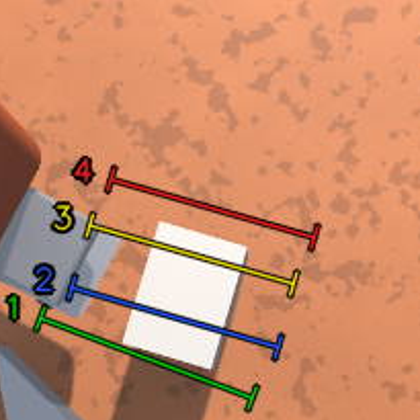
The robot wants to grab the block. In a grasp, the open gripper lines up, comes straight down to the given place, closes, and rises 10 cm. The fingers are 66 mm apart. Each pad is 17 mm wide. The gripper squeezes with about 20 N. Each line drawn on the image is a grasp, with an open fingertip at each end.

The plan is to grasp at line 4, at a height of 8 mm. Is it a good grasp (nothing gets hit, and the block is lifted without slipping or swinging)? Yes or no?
No
